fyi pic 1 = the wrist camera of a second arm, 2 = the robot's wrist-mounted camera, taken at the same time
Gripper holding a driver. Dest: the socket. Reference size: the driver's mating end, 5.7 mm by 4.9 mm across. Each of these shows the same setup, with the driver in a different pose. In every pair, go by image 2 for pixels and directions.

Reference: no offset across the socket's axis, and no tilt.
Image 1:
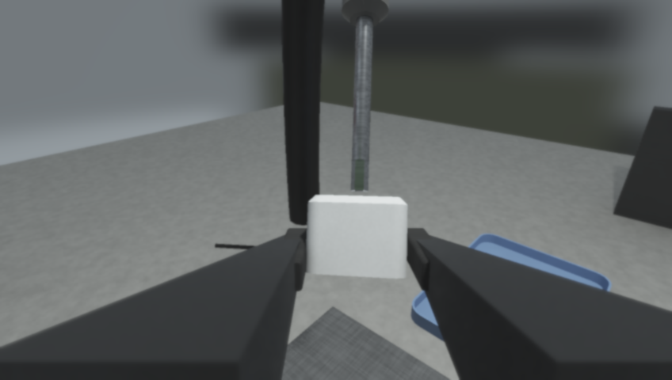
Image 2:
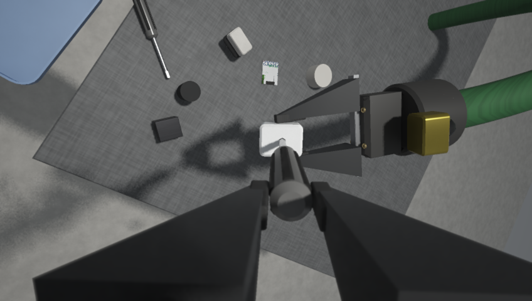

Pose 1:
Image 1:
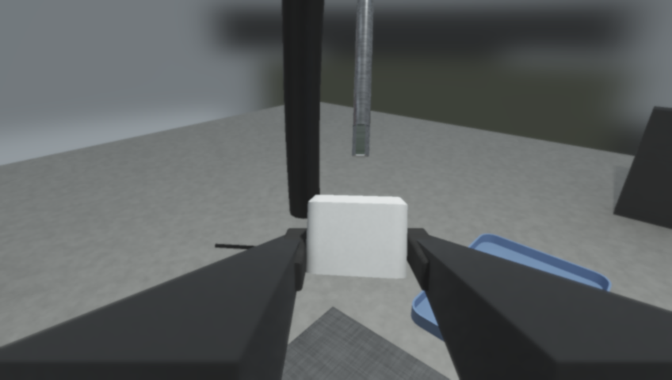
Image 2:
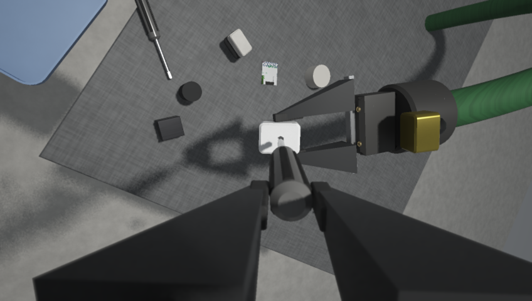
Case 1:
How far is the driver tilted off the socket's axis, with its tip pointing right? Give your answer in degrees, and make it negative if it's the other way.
-1
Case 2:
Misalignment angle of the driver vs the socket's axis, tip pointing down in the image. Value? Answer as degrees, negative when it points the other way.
0
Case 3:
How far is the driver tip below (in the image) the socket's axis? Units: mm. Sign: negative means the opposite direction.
0.0
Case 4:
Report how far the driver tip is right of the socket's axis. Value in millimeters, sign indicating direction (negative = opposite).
-0.1
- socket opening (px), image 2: (280, 139)
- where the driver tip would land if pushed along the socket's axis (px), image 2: (280, 139)

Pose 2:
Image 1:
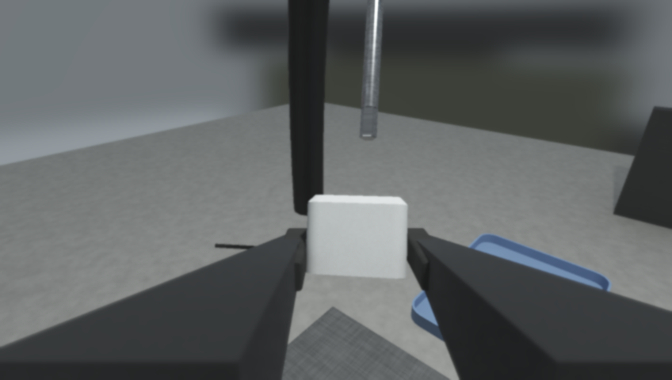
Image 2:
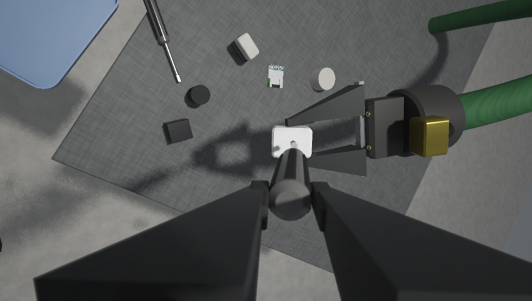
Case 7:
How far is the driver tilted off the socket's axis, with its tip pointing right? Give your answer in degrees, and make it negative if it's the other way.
+5
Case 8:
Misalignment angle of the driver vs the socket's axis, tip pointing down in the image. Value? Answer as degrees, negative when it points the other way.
+1
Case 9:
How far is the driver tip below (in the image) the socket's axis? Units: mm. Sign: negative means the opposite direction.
-2.3
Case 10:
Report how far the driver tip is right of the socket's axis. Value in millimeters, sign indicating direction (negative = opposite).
-0.1
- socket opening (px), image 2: (292, 143)
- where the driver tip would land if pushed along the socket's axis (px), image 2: (292, 141)
